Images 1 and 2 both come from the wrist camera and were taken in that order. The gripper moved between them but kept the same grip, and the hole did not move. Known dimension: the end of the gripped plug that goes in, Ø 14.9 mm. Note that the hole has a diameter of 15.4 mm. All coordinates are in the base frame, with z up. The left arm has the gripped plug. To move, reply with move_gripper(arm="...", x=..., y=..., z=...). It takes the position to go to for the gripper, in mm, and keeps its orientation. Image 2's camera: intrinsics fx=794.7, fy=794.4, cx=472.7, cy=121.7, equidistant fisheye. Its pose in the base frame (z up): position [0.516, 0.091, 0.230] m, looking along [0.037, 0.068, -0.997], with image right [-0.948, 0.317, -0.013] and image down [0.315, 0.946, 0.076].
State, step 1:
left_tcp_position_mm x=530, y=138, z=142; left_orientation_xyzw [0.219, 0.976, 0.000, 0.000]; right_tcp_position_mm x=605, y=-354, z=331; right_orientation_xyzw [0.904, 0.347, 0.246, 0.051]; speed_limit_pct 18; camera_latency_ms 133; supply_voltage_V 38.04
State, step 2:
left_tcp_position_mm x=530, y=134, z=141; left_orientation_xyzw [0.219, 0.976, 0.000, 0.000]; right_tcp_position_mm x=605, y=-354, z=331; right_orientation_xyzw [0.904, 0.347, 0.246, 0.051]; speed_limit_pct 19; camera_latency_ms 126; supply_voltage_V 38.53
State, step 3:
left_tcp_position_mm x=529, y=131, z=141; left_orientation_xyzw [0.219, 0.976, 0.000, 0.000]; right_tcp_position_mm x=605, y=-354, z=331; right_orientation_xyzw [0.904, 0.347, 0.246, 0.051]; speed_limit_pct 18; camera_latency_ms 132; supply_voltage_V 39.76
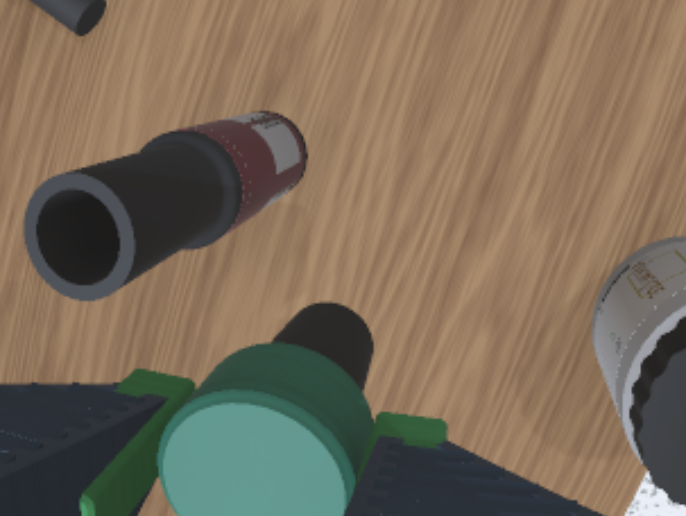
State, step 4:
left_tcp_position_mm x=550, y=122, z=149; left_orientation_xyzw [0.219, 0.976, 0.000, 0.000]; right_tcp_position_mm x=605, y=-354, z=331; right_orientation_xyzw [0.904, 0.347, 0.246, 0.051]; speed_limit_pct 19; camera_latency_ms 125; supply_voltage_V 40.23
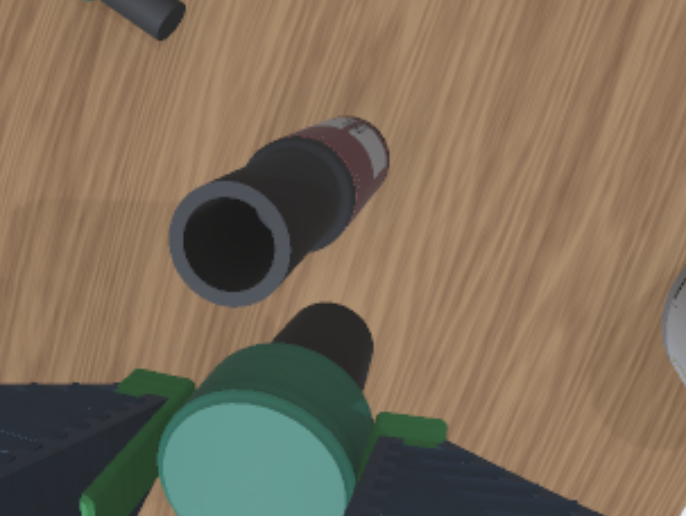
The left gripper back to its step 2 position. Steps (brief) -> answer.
Now at x=550, y=122, z=149
Move by x=-20, y=12, z=-8
x: 550 - 20 = 530
y: 122 + 12 = 134
z: 149 - 8 = 141
=> move_gripper(arm="left", x=530, y=134, z=141)

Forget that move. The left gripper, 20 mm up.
move_gripper(arm="left", x=550, y=122, z=169)
